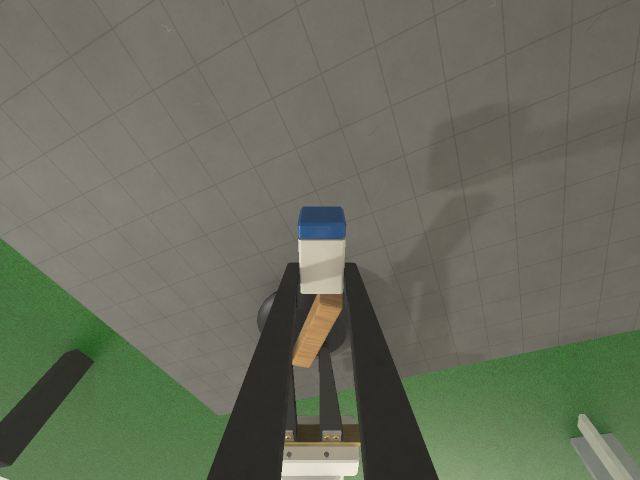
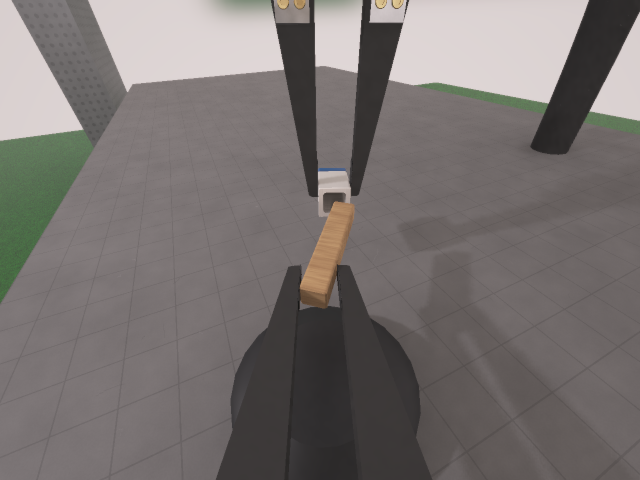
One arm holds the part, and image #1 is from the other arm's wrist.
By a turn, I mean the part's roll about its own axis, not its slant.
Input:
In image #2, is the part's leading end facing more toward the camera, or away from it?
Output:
away
